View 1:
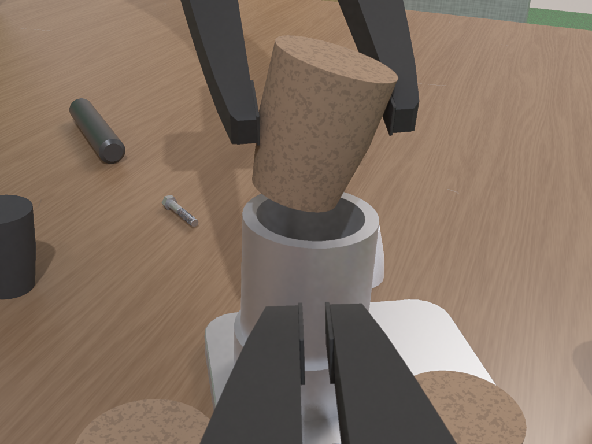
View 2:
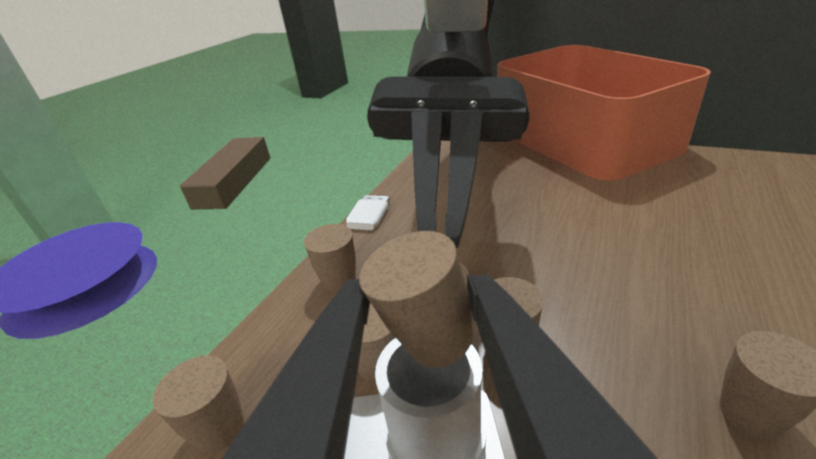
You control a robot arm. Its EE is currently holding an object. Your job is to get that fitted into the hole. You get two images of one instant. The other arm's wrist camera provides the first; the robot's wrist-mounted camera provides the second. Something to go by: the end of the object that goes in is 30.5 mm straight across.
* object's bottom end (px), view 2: (440, 339)
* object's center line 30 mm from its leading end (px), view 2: (414, 280)
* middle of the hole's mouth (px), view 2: (428, 368)
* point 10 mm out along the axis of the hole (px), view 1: (312, 183)
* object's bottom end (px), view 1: (294, 190)
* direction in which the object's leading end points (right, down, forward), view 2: [0.33, 0.78, 0.53]
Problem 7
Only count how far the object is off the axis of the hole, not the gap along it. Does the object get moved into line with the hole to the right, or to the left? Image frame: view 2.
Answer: left
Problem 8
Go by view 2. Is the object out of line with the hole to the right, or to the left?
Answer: right
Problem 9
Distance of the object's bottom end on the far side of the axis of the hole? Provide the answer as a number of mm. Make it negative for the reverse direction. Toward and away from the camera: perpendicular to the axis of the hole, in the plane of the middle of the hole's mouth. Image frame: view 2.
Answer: 4.4
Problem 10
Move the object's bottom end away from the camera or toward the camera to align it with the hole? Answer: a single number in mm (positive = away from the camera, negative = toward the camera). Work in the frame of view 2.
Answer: -4.4
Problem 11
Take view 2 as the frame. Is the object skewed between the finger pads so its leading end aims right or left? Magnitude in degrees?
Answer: right, 18 degrees
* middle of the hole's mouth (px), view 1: (310, 214)
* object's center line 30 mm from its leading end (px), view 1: (327, 87)
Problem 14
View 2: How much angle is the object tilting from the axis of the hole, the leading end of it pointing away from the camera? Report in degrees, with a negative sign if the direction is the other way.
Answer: -1
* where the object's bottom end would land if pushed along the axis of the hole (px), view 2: (442, 356)
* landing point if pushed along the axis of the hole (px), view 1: (293, 222)
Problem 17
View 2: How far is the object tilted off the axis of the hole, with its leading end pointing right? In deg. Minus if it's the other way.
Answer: 14
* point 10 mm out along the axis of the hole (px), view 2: (426, 350)
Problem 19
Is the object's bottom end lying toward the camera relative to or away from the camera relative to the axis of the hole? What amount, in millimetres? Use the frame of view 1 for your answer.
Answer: toward, 5.3 mm
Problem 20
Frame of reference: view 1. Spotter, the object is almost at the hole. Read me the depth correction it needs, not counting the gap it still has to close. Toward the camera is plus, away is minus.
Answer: -5.3 mm
